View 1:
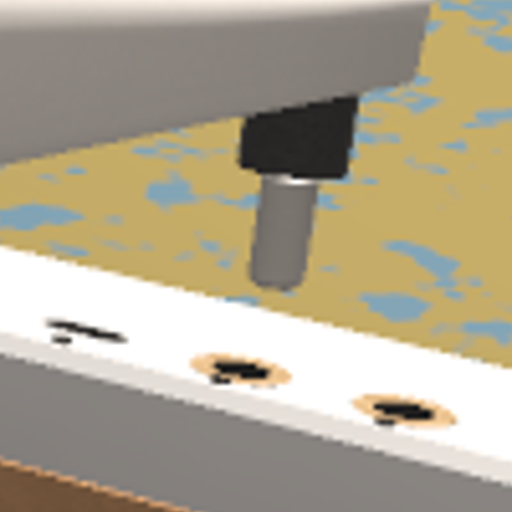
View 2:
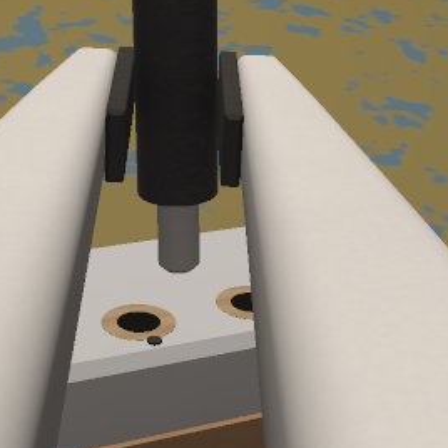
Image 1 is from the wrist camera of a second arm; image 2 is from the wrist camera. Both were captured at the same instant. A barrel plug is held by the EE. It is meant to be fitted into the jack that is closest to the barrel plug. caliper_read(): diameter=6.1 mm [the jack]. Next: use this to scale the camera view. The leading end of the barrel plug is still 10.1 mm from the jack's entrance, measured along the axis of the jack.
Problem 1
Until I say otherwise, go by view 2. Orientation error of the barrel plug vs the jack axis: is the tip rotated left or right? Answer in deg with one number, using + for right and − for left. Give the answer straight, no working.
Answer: 3
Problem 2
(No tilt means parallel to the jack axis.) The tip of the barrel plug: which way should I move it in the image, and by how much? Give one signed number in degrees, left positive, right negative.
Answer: 3°
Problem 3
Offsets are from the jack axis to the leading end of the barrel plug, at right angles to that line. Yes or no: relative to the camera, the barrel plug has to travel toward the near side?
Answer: No
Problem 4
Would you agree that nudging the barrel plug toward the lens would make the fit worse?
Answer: Yes
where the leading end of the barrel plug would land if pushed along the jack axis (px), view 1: (255, 388)
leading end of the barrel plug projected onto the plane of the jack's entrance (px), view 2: (176, 334)
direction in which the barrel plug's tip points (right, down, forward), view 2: [0.00, 0.94, 0.33]
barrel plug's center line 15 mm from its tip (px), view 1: (298, 125)
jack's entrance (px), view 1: (241, 369)
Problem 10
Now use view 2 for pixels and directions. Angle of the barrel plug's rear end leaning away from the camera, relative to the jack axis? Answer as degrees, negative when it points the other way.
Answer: 0
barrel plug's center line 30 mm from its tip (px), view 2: (175, 50)
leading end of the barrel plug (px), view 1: (274, 286)
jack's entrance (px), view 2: (138, 322)
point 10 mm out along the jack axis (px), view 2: (140, 256)
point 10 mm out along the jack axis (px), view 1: (259, 270)
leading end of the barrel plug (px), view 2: (179, 267)
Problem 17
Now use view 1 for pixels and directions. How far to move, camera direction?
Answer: 5.8 mm away from the camera.
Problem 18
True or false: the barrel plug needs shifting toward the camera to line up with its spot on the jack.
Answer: False
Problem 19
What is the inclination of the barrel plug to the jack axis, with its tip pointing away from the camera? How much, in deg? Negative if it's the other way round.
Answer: -2
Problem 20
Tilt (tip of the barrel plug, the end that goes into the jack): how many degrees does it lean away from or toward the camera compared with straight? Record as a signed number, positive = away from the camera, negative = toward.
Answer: -2°
